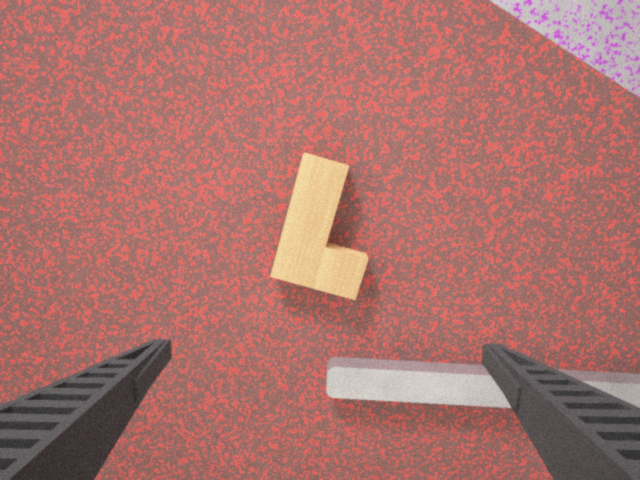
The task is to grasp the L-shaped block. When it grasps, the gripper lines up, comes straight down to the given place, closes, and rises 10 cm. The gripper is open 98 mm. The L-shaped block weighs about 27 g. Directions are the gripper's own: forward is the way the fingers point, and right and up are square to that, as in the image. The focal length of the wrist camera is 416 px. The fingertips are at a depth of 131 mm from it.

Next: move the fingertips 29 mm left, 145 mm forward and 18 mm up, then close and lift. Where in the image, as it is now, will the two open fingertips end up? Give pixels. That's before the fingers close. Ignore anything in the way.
[206, 216] and [357, 217]

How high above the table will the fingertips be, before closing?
2 mm

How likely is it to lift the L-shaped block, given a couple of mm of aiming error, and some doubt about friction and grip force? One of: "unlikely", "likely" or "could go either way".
likely
